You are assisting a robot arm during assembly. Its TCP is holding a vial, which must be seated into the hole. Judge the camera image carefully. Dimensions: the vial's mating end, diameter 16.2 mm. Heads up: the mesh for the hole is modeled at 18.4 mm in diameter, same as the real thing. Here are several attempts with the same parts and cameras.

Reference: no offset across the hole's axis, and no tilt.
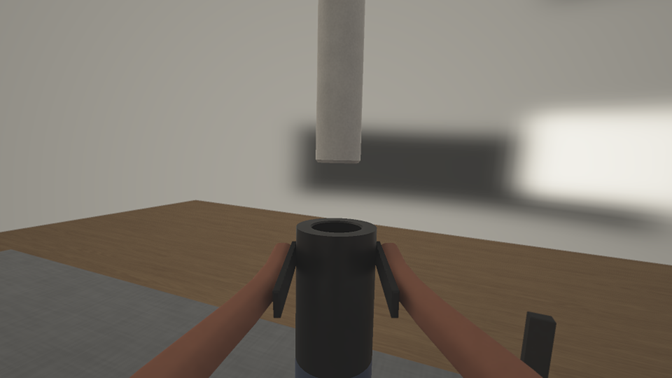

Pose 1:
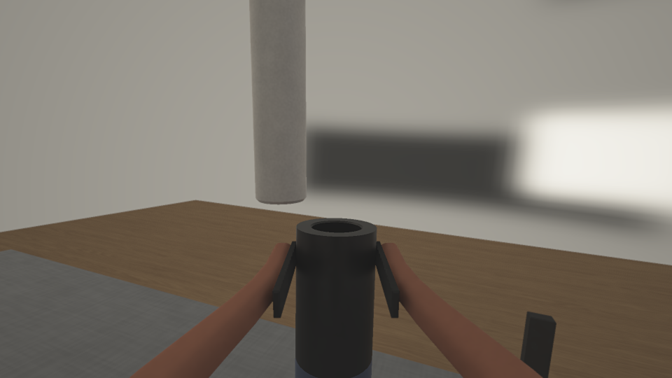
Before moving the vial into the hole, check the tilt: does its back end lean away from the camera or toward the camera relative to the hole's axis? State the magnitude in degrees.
toward, 3°
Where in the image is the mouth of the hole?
(336, 226)
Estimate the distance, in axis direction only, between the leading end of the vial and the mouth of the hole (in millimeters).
11.4 mm

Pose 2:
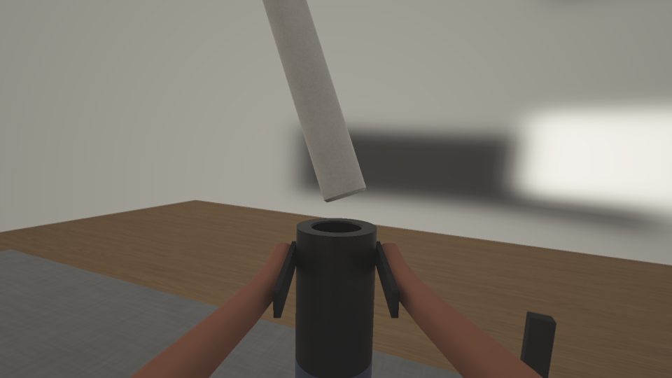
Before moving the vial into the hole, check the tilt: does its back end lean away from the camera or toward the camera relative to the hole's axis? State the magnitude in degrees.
away, 9°
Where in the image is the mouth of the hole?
(336, 226)
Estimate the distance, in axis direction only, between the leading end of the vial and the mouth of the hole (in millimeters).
11.1 mm

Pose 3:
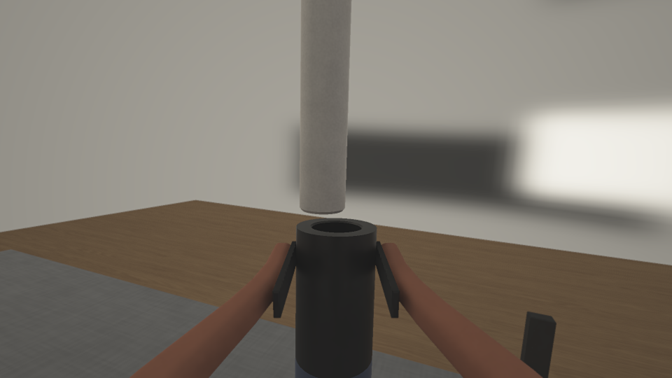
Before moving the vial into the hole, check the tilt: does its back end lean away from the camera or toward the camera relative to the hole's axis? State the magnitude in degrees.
toward, 3°
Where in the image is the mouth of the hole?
(336, 226)
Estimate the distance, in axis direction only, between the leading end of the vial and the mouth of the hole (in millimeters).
6.8 mm
